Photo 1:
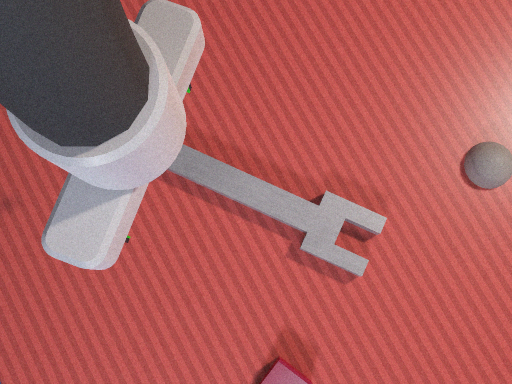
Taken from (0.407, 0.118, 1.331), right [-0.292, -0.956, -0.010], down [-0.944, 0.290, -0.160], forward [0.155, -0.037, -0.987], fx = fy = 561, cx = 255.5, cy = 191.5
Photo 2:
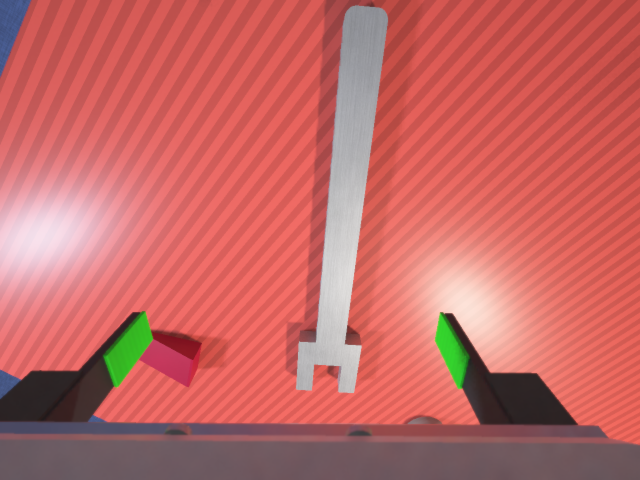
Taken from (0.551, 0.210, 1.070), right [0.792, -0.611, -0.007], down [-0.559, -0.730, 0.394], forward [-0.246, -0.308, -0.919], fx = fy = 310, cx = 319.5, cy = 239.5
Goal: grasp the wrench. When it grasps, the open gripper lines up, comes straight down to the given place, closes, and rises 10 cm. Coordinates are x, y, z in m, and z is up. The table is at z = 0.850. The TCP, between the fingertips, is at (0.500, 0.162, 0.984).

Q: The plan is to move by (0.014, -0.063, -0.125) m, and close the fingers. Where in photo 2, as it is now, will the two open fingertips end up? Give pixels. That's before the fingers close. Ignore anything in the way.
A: (308, 263) and (437, 263)

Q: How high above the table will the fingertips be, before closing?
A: 0.008 m

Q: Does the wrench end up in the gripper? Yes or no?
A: Yes

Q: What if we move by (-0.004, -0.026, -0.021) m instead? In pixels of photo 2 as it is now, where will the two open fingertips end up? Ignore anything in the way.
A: (215, 337) and (441, 338)

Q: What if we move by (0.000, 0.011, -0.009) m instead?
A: (139, 289) and (413, 290)

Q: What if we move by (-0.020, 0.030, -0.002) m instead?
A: (41, 293) and (336, 294)

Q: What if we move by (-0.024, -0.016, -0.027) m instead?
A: (171, 334) and (387, 335)
